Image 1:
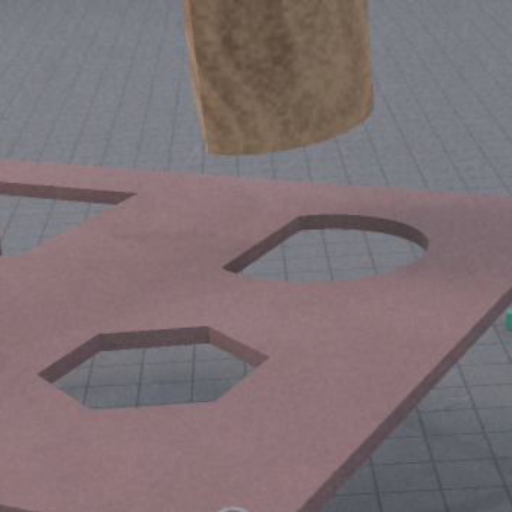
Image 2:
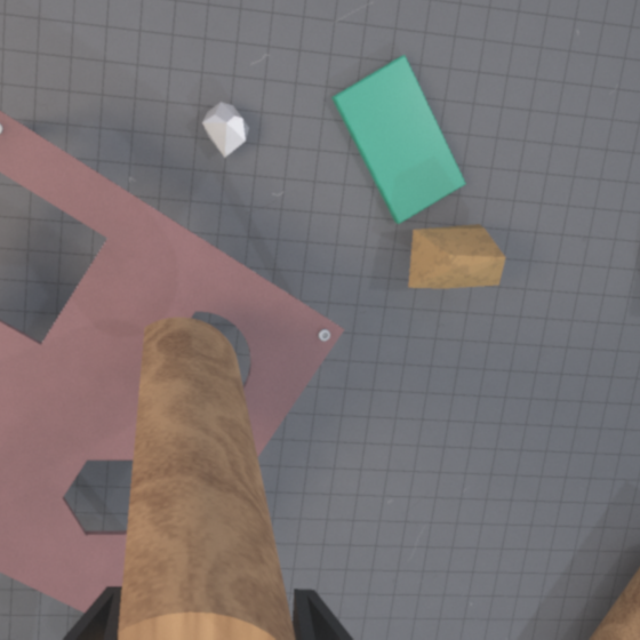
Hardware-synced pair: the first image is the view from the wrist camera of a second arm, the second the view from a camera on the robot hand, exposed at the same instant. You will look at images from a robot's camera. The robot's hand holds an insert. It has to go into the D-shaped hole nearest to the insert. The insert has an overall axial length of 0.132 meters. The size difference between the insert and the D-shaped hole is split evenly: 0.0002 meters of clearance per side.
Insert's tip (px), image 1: (262, 113)
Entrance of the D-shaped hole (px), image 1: (318, 246)
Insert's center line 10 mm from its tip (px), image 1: (256, 57)
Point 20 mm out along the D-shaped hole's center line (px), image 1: (314, 135)
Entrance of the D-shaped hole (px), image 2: (197, 364)
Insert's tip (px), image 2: (179, 373)
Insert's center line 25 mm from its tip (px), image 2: (180, 408)
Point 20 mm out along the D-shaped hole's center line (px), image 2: (203, 382)
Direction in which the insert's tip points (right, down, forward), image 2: [-0.07, -0.33, 0.94]
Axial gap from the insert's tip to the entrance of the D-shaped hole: 23.6 mm
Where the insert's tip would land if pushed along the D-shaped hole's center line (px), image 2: (174, 352)
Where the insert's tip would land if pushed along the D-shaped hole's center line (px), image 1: (269, 242)
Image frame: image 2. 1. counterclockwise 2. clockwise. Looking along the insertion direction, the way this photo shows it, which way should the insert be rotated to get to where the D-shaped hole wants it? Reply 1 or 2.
2
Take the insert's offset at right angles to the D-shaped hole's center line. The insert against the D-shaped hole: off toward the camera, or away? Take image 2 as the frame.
toward the camera
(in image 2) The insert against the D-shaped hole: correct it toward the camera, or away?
away
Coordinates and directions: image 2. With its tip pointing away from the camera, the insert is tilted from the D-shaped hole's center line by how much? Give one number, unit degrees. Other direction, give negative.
-5
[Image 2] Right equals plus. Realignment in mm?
6.7 mm
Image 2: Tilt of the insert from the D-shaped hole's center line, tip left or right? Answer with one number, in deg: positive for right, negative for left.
5
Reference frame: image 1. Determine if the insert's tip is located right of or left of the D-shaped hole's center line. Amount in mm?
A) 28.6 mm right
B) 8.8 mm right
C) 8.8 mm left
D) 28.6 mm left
C
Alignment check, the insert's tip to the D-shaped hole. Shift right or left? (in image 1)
Right
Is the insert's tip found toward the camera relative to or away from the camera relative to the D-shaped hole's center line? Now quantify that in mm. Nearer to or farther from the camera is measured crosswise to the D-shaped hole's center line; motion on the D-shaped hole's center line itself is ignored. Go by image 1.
3.7 mm away
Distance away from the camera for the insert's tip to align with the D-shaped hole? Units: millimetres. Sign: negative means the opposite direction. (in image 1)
-3.7
